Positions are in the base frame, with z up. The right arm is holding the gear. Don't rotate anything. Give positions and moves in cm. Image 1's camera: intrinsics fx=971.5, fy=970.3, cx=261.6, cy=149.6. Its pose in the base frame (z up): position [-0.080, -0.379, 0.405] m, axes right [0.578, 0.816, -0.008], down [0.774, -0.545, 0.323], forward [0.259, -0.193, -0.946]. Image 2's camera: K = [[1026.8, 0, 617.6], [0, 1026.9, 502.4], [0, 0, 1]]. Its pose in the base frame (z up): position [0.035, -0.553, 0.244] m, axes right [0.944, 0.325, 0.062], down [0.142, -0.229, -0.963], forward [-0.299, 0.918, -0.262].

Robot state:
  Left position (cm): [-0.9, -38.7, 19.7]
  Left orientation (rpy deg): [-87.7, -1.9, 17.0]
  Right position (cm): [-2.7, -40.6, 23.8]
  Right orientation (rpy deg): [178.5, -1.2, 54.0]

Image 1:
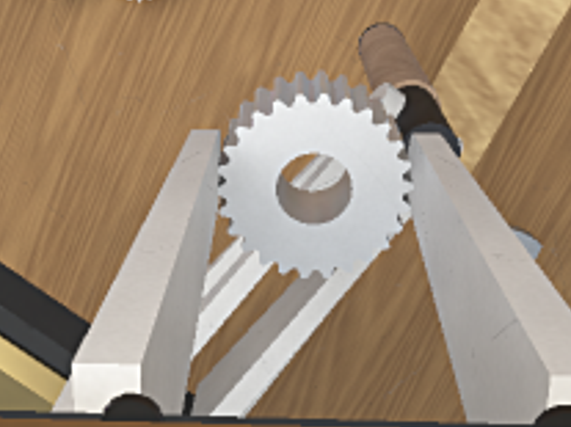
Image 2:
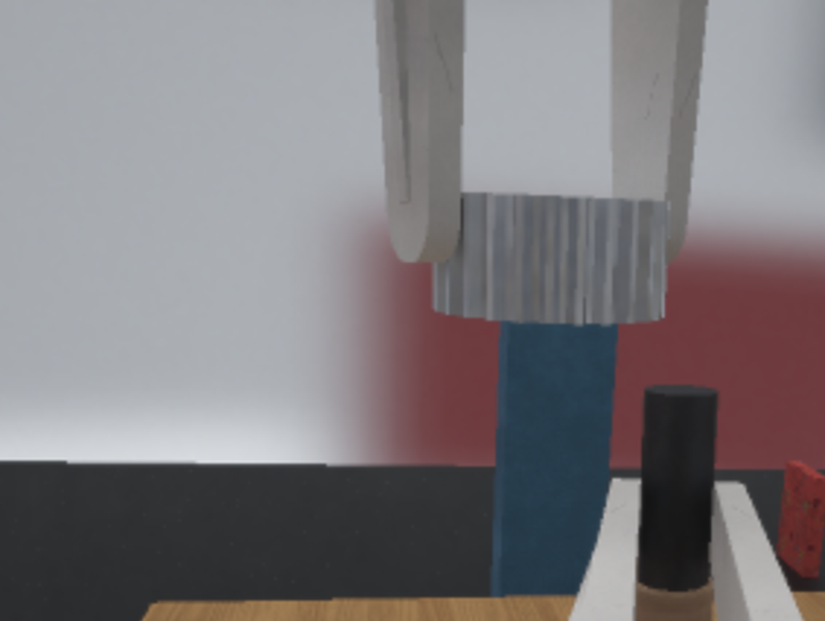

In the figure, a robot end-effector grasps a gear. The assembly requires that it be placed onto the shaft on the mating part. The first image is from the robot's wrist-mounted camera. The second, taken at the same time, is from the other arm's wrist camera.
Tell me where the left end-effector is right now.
[-0.9, -38.7, 19.7]

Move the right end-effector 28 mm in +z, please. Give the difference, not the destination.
[0.0, 0.0, 2.8]
